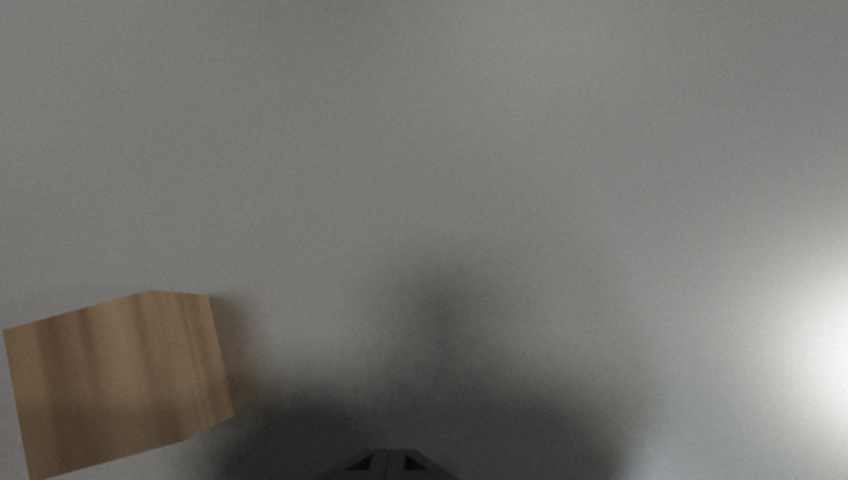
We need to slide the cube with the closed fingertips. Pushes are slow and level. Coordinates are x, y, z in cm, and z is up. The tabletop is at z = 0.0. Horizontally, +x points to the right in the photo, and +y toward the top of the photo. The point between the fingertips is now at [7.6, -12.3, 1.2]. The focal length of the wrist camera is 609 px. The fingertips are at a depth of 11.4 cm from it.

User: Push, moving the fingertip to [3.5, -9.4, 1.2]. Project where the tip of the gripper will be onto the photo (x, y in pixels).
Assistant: [180, 302]

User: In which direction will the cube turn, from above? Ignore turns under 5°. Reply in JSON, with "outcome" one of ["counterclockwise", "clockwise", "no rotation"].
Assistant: {"outcome": "counterclockwise"}
